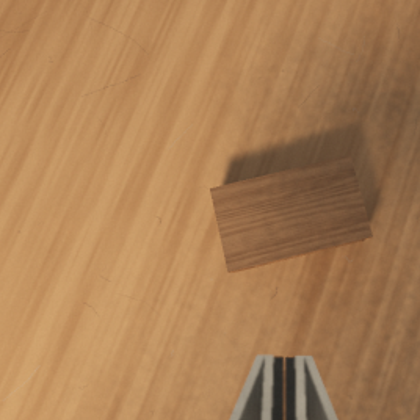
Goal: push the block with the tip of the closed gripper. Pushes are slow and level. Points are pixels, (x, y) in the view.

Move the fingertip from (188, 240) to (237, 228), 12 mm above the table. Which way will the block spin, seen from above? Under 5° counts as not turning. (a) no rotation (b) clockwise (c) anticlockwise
a
